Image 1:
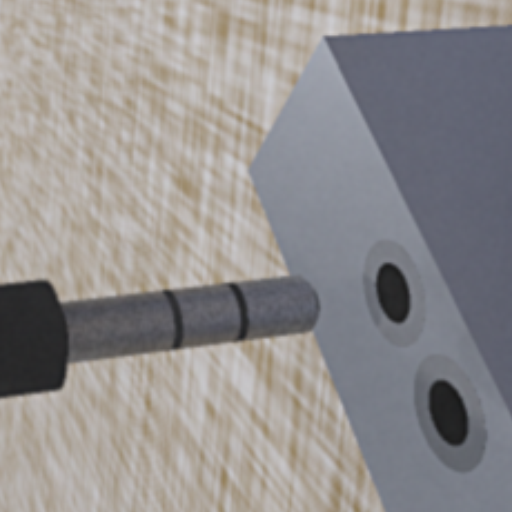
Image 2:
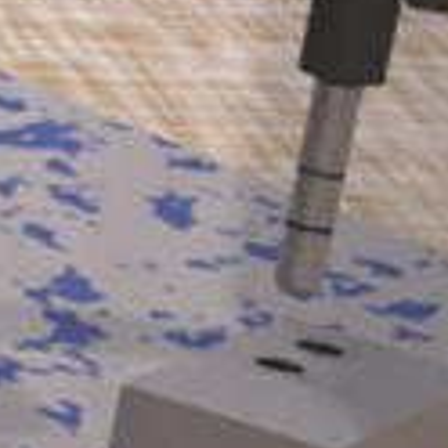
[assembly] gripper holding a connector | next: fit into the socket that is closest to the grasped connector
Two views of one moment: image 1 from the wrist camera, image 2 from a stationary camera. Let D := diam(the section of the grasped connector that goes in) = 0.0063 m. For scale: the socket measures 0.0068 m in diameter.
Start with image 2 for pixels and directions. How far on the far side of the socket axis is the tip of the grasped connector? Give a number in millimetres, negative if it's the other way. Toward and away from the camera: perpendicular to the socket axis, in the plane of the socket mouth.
0

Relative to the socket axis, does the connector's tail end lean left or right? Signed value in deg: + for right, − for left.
-0.2

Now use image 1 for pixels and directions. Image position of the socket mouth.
[393, 292]

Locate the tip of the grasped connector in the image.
[309, 302]

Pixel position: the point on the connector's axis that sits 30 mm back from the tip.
[51, 334]

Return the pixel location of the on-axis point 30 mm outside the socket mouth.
[144, 323]

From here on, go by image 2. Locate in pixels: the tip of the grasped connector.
[295, 291]

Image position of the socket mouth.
[279, 365]

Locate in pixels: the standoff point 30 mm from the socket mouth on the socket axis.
[325, 151]

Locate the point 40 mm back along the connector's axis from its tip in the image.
[356, 2]

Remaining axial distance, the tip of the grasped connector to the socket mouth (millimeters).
10 mm

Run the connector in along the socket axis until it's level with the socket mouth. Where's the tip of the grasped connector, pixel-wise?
[279, 365]

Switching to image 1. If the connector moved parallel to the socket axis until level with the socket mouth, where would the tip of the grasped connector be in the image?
[392, 292]
